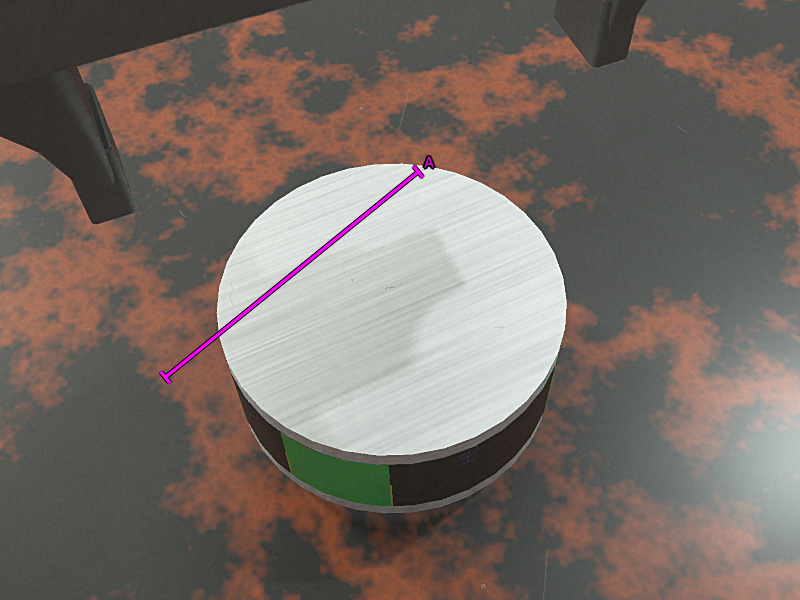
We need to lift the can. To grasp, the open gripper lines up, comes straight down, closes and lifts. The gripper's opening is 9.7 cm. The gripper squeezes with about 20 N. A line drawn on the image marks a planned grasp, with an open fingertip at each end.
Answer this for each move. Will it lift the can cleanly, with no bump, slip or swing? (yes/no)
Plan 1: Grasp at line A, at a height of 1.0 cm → no
